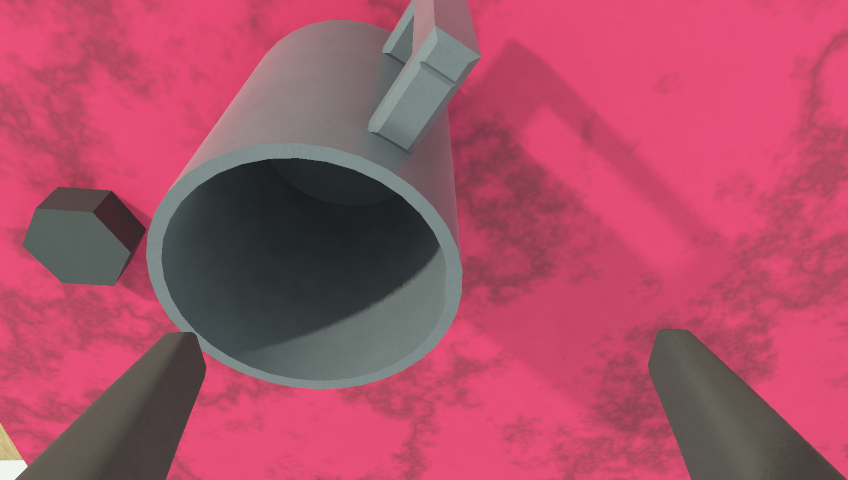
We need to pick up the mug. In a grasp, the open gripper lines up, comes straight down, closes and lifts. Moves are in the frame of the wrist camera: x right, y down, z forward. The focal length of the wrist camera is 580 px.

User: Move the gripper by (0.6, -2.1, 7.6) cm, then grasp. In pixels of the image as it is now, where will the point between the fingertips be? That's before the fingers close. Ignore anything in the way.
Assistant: (445, 226)

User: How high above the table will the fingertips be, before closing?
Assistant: 6.9 cm

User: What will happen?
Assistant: It's held firmly, and lifts cleanly.
